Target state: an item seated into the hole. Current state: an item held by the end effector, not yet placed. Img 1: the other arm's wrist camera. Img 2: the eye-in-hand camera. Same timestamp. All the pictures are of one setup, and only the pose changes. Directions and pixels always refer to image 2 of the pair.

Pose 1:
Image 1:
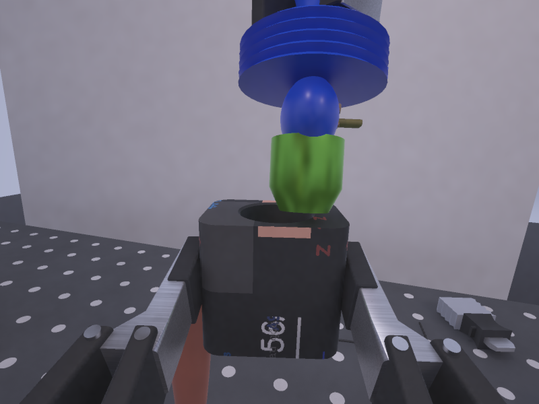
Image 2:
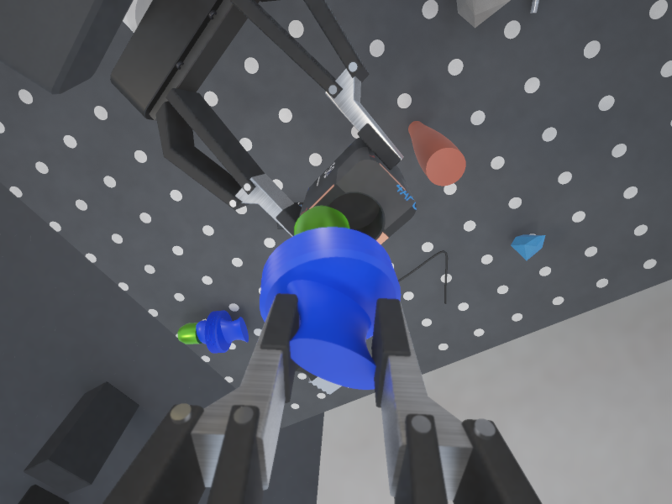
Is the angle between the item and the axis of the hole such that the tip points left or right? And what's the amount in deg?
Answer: Left, 8 degrees

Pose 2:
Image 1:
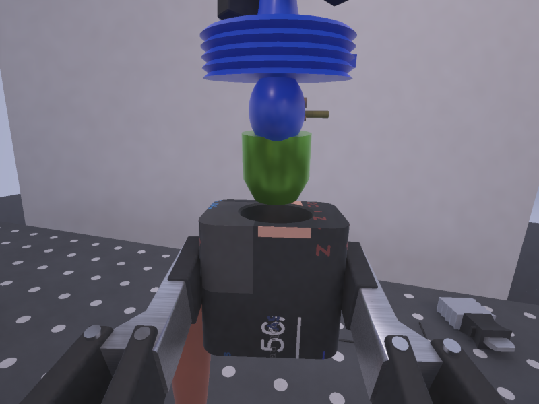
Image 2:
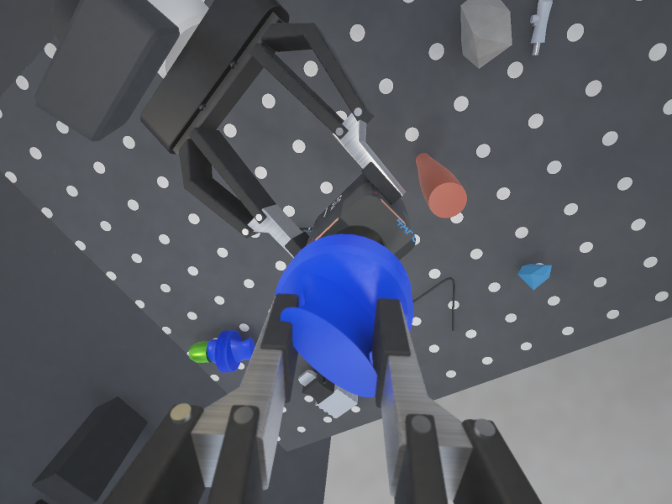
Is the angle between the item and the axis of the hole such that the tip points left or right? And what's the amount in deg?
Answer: Right, 4 degrees

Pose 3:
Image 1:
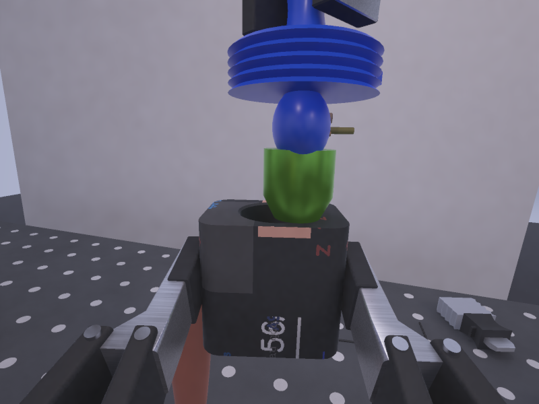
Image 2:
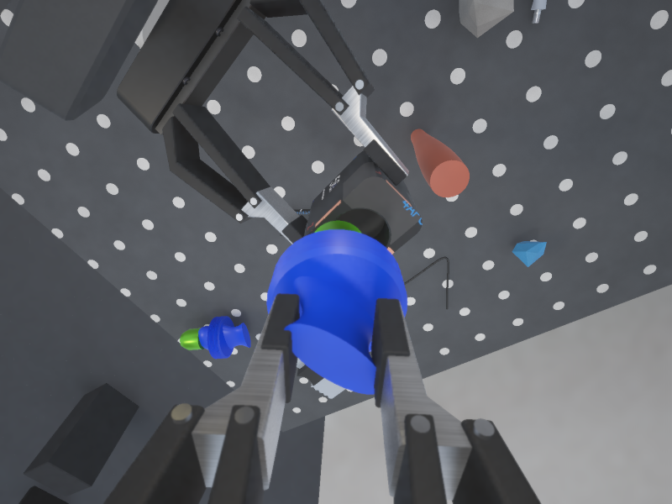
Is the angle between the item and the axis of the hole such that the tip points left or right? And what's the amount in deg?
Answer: Left, 1 degree

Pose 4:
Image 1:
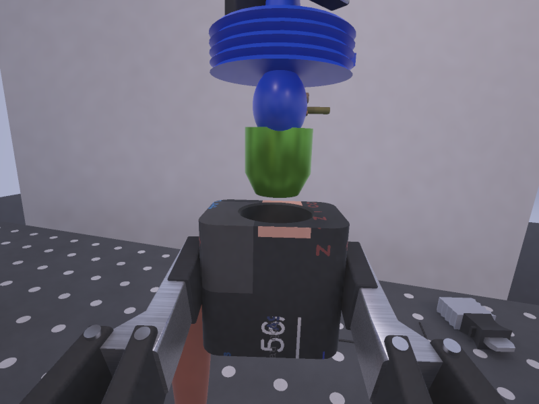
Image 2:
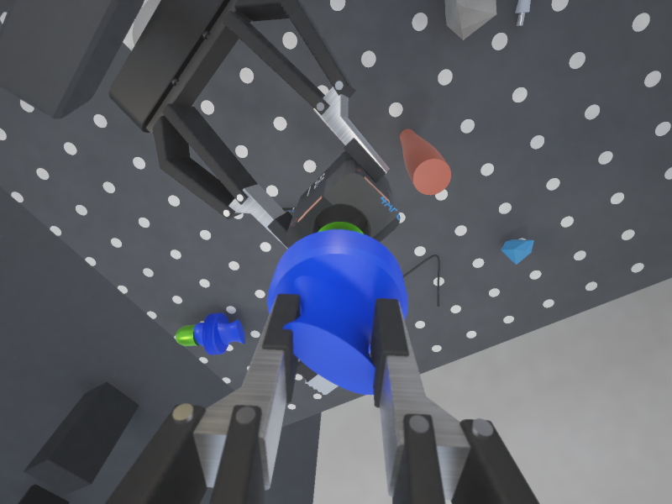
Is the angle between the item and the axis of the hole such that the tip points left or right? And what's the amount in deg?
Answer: 0 degrees
